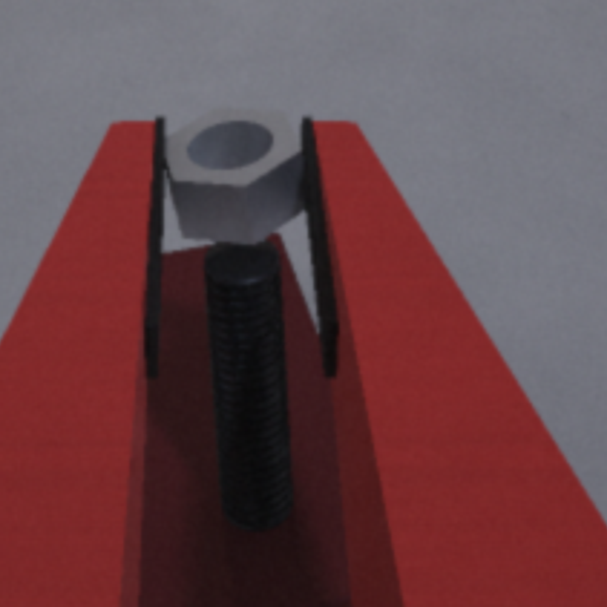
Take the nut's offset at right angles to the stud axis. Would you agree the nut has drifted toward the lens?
No
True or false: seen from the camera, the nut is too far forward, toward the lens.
False
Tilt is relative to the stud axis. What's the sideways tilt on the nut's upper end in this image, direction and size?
Left, 5°
